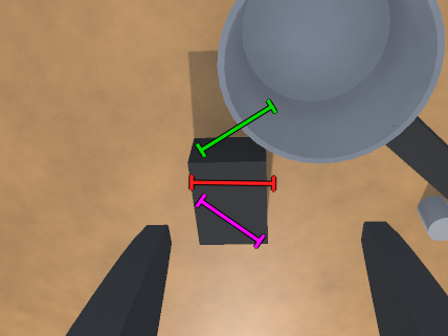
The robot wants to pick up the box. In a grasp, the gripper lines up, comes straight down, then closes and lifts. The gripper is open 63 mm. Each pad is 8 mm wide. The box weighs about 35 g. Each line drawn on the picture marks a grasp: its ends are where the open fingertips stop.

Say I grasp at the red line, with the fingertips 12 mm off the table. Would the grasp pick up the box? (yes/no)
yes
